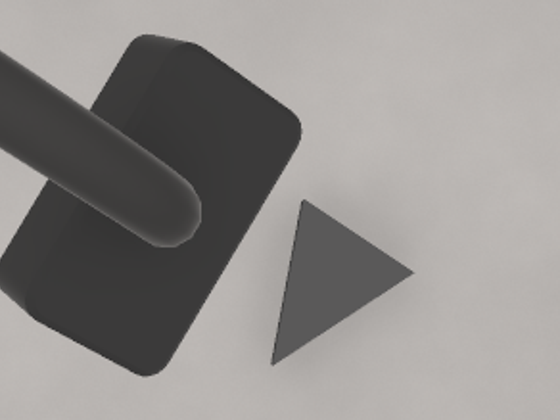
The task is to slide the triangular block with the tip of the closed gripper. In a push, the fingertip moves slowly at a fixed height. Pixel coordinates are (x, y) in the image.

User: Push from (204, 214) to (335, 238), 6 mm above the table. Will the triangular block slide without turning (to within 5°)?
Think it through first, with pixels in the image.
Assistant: In the image, it goes mostly right.
The center of mass is at (328, 279).
The push's line passes above the center of mass.
Pushing right, above the center of mass, turns it clockwise.
Answer: No.
